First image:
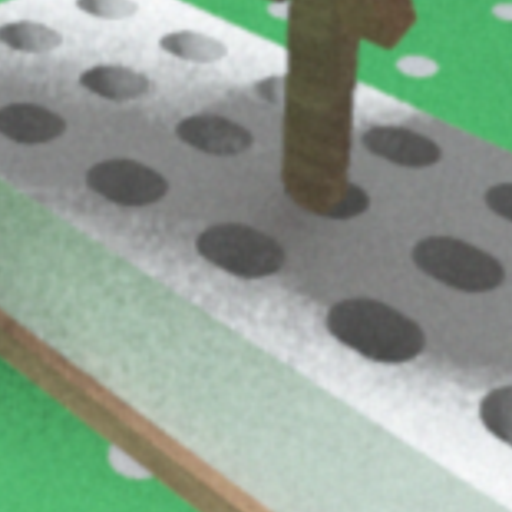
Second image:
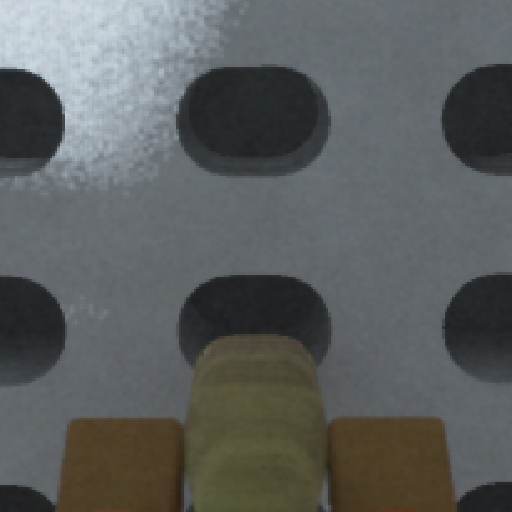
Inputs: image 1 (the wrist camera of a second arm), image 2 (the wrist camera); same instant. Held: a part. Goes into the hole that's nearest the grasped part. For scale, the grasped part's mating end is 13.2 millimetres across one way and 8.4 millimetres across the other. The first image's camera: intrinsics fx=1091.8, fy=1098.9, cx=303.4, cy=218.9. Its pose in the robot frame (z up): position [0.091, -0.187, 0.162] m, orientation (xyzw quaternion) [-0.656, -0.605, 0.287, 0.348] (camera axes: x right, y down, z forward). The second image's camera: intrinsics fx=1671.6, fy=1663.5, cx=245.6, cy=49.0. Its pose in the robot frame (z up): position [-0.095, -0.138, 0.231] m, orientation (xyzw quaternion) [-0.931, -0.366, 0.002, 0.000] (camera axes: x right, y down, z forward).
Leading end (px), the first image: (312, 202)
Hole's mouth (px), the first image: (326, 194)
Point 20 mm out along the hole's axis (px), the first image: (333, 100)
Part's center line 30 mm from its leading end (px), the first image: (321, 56)
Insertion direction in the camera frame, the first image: [-0.04, 0.80, 0.59]
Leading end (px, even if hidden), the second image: (255, 367)
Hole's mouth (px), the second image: (254, 330)
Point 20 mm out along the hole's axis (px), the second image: (254, 363)
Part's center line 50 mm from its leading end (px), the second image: (255, 483)
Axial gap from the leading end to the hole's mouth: 0.2 mm
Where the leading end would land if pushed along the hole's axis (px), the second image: (255, 367)
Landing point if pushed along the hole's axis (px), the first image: (312, 203)

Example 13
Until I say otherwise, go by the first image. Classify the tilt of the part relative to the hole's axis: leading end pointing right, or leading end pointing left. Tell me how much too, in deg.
0°

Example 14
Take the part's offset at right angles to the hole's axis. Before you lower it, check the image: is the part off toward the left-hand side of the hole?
Yes

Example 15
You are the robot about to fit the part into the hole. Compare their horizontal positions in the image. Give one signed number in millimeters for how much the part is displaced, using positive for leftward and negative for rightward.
+2.5 mm

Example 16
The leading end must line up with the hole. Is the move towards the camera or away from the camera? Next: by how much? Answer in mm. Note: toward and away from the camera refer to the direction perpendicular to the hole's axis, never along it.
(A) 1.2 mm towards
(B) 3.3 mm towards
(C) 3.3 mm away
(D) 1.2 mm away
C
